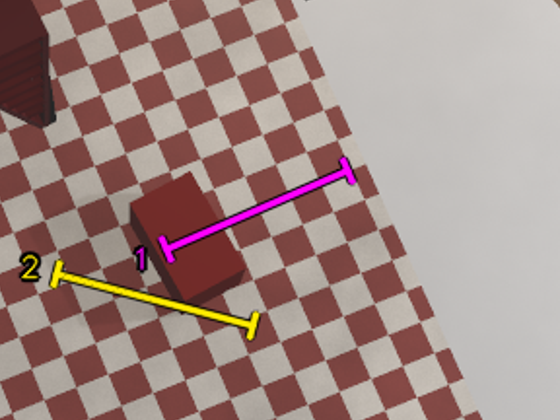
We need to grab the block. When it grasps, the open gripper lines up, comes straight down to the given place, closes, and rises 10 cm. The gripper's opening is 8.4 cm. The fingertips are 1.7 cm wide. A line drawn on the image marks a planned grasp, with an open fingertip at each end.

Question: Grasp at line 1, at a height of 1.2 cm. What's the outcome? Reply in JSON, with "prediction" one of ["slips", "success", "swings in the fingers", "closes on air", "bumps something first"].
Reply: {"prediction": "bumps something first"}
